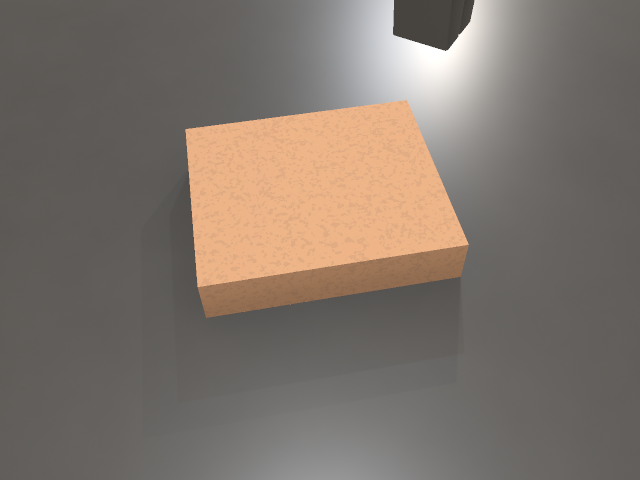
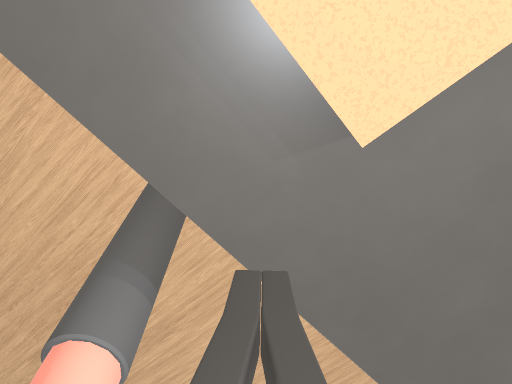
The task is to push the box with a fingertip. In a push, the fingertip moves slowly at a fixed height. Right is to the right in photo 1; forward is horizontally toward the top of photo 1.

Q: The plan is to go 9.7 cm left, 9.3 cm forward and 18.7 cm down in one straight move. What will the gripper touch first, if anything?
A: The box
